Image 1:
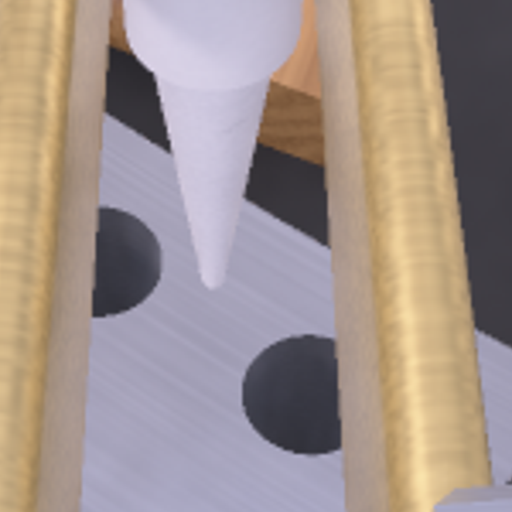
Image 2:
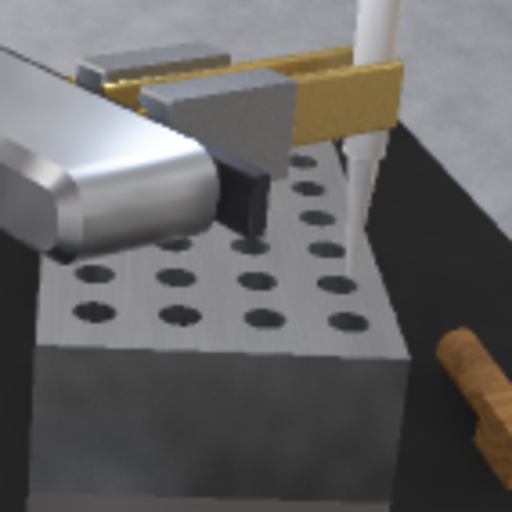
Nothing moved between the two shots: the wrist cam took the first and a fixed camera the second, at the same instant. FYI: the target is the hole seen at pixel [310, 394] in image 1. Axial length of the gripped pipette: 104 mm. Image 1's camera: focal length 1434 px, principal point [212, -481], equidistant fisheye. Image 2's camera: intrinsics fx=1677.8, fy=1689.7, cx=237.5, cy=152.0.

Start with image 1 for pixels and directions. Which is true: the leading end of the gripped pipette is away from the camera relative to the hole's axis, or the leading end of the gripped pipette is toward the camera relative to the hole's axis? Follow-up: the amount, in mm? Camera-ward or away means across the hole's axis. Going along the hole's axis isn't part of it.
away, 7.0 mm
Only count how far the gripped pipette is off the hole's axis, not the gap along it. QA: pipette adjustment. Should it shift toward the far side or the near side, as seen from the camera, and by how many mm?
Near side, 7.0 mm
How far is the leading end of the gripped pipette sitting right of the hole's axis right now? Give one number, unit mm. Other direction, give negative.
-11.7
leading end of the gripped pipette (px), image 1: [213, 279]
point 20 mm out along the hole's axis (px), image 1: [330, 315]
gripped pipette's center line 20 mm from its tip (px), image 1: [213, 176]
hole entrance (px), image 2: [348, 322]
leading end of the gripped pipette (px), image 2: [349, 275]
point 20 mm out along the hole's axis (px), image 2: [355, 267]
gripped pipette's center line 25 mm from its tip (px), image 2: [358, 205]
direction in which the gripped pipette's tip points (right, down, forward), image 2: [-0.09, 0.94, 0.32]
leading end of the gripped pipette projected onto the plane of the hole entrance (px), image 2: [346, 303]
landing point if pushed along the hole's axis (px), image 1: [209, 321]
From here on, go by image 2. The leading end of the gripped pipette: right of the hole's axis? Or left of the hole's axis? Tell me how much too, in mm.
left, 1.5 mm
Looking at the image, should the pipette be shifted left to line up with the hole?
No
